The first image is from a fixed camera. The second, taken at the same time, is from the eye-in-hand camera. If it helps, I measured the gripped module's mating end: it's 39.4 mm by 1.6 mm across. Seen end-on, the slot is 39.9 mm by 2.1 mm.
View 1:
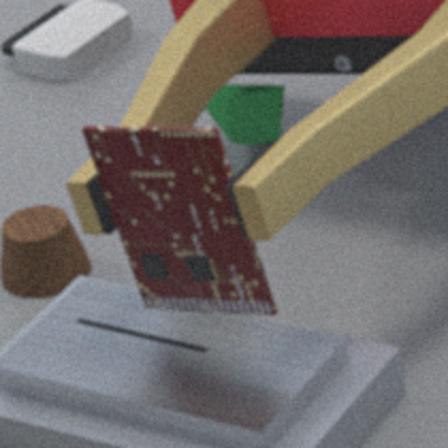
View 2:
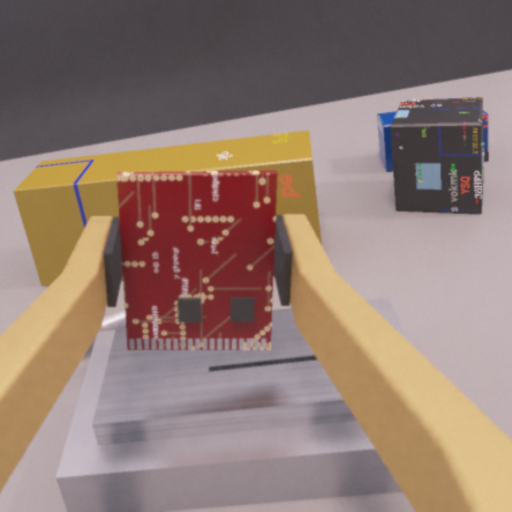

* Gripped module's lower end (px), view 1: [211, 311]
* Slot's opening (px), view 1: [141, 335]
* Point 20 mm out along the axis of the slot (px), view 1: [127, 270]
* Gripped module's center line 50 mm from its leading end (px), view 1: [151, 137]
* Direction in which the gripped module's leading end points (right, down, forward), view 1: [0.22, 0.82, 0.53]
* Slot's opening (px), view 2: [278, 361]
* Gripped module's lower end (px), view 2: [198, 348]
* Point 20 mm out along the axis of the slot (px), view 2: [269, 302]
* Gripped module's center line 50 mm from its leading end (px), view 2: [196, 181]
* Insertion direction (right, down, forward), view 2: [0.18, 0.92, 0.35]
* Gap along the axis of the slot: 10.1 mm
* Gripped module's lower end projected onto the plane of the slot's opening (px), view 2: [204, 378]
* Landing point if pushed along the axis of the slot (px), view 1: [217, 343]
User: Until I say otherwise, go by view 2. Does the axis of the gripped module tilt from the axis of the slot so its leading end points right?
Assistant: No
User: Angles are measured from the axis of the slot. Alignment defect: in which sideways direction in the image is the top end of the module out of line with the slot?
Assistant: Right
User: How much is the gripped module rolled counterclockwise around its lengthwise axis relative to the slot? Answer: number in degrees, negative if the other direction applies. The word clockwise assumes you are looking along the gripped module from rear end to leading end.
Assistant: 2
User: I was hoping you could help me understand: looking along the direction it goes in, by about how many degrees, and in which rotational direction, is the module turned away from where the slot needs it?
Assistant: 2° counterclockwise
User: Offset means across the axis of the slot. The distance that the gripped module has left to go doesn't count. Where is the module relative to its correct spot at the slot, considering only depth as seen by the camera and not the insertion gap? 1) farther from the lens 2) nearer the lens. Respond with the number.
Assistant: 2
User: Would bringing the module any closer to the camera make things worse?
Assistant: Yes
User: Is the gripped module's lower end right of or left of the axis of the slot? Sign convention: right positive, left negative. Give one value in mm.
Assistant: -21.2
